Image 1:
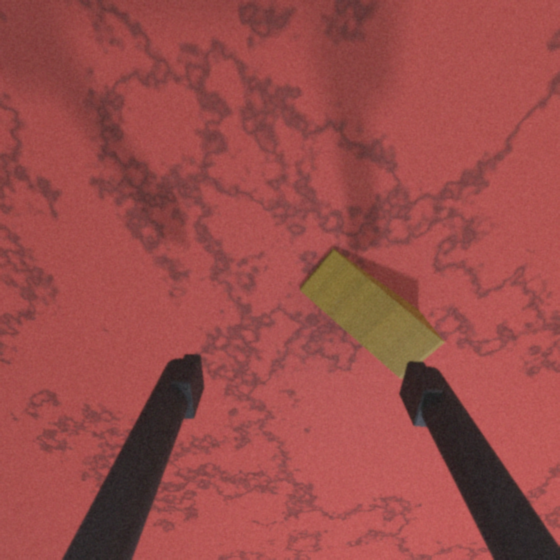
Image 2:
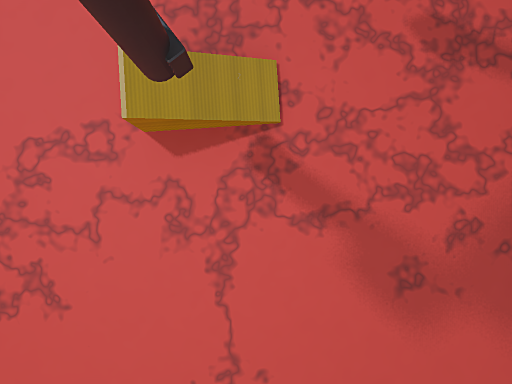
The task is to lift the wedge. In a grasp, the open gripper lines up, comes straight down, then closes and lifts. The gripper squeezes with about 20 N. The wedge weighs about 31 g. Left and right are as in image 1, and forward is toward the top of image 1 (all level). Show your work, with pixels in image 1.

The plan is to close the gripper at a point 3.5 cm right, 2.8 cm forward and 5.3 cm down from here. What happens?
Open fingertips: (289, 257) and (442, 262)
Their height above the table: 0.9 cm
Way in: clear.
The fingers overlap it by 0.2 cm from their tips.
They meet a corner or a slope.
That's too steep for friction to hold.
Answer: It slips out of the fingers as they lift.
